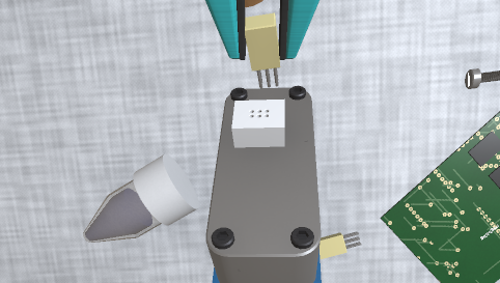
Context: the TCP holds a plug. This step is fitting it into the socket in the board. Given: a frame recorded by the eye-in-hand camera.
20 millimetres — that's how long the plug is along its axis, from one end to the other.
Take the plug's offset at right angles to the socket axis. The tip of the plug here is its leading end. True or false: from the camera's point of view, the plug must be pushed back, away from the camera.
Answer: False

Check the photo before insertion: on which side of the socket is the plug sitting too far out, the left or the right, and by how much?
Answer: The right, 3.9 mm

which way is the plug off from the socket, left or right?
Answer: right

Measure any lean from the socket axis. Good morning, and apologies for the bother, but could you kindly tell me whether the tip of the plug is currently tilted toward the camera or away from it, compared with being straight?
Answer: Away

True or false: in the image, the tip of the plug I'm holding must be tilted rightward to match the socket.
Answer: False
